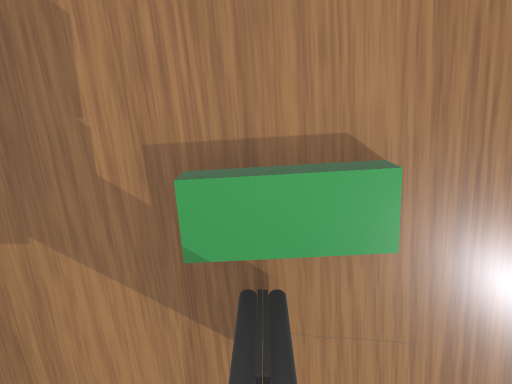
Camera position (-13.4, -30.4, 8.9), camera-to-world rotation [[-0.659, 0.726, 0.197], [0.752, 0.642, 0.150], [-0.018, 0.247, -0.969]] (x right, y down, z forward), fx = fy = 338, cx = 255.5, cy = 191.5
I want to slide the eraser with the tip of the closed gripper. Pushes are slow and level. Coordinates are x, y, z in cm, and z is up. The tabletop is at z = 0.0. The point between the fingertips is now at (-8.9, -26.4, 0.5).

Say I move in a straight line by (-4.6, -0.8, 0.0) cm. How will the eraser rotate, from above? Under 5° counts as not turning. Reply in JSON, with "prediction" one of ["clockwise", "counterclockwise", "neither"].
{"prediction": "counterclockwise"}
